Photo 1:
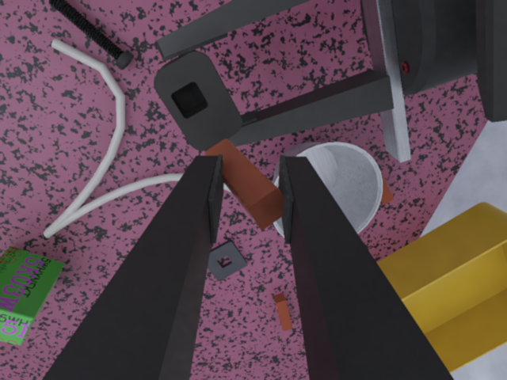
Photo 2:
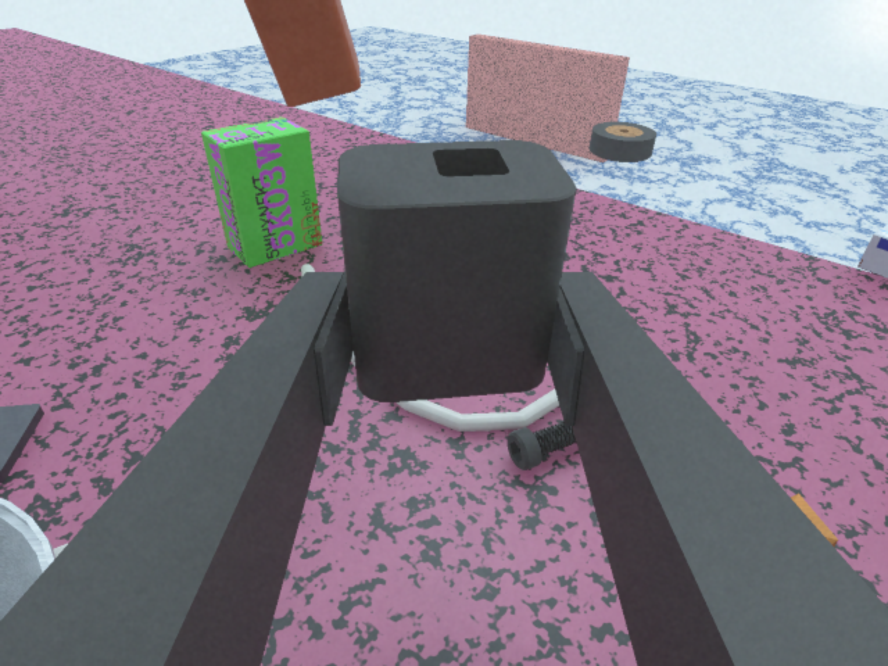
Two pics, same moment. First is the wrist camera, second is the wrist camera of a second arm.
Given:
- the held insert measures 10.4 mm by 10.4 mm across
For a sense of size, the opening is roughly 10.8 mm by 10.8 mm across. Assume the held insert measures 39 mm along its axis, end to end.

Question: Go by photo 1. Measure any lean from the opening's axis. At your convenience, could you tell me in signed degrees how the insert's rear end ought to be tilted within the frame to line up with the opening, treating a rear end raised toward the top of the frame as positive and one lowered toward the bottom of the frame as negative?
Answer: +7°

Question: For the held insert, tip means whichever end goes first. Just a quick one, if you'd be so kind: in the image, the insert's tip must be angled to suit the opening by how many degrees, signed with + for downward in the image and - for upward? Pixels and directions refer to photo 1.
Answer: +7°

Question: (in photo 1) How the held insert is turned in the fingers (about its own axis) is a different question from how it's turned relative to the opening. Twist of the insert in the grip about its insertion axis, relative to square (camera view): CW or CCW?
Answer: CCW

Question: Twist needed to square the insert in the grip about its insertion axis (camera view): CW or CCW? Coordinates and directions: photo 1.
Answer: CW

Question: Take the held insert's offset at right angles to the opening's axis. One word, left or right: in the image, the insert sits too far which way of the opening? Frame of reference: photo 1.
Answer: right

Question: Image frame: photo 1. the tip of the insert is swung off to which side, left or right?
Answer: left

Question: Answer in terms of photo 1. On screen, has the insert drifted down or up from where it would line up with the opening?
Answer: Down
